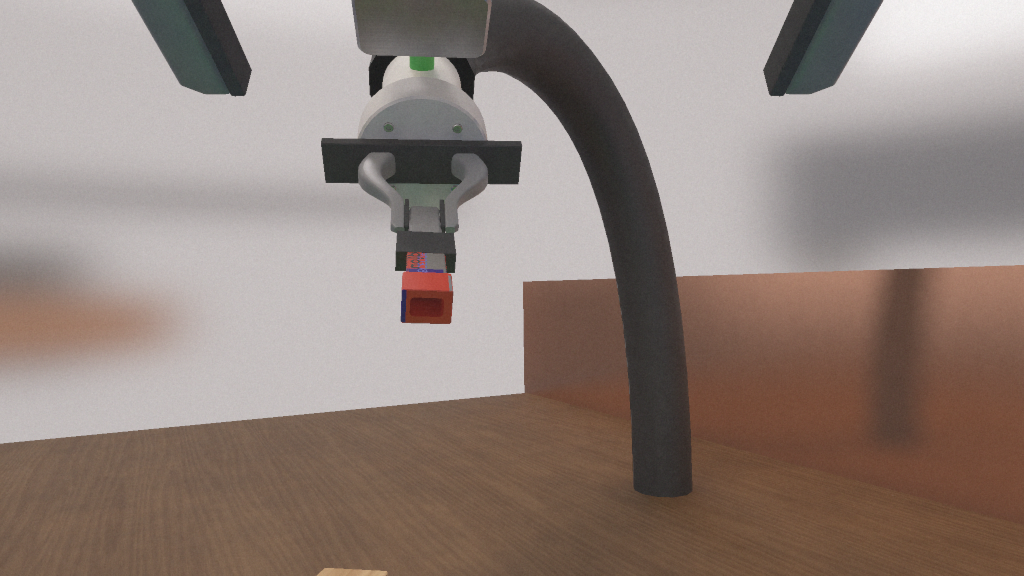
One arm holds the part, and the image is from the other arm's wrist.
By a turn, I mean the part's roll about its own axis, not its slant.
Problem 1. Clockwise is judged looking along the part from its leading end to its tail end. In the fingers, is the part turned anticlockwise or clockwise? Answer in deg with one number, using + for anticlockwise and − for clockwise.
-3
